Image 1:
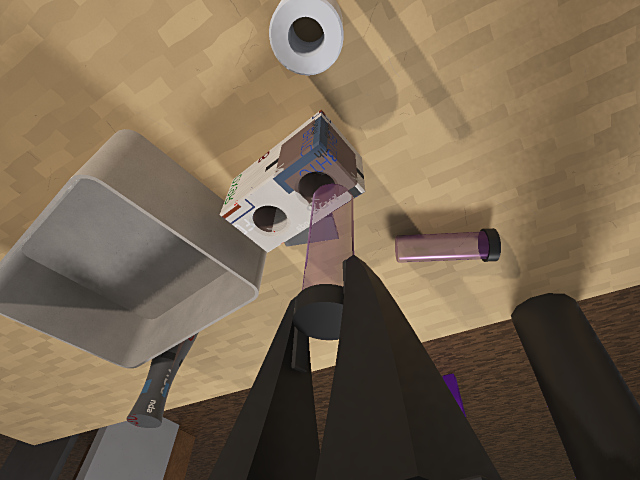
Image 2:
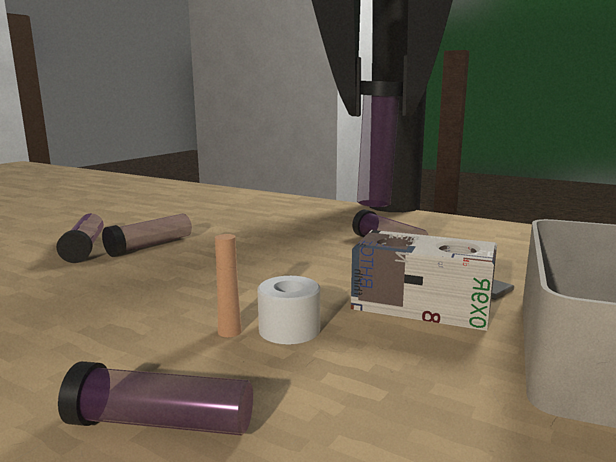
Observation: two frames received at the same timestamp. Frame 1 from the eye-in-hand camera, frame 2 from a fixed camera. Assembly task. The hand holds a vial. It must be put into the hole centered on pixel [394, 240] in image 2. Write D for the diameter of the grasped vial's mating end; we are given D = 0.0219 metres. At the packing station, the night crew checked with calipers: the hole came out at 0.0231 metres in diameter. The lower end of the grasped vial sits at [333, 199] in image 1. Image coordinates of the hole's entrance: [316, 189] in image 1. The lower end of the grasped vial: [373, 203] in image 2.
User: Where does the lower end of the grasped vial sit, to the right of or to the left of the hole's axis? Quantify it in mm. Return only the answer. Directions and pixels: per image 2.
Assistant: left, 14.5 mm
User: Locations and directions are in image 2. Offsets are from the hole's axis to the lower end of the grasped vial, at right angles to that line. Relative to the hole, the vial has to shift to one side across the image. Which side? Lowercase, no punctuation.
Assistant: right
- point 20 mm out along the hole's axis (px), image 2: [395, 210]
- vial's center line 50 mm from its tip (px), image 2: [379, 125]
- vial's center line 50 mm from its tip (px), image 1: [329, 269]
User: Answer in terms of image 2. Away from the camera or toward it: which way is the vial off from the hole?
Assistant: away
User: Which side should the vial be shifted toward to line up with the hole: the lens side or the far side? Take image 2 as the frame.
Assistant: the lens side
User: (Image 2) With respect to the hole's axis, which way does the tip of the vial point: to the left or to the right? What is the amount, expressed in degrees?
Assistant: left, 2.2 degrees
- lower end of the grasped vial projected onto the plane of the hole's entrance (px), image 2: [372, 238]
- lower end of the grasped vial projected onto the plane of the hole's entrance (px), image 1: [333, 174]
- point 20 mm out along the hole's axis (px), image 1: [315, 210]
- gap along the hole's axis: 24.1 mm
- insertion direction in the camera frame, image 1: [0.03, -0.66, 0.75]
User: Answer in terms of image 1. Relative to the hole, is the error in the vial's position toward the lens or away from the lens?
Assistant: Toward the lens
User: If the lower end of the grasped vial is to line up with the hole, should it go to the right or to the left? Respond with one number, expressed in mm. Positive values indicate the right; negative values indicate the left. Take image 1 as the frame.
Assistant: -9.5
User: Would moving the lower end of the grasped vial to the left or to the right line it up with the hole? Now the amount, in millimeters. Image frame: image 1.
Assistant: left, 9.5 mm
